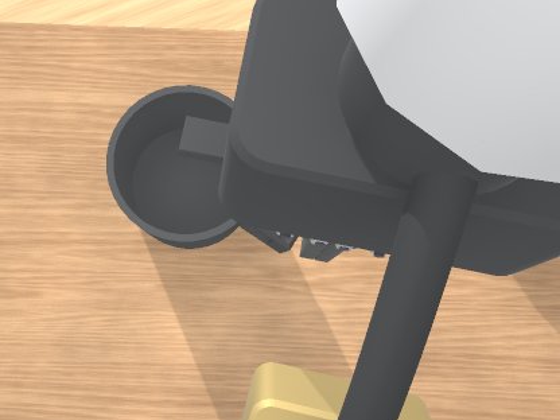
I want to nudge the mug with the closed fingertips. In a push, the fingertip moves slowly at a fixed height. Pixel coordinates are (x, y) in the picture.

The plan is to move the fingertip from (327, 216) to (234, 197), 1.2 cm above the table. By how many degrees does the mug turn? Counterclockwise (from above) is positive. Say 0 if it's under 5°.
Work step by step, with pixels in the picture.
In the picture, it goes mostly left.
The center of mass is at (197, 182). Projected to the push's height, it's at (198, 188).
The push's line passes through the center of mass.
Pushing left, through the center of mass, slides it with almost no turn.
Answer: 0
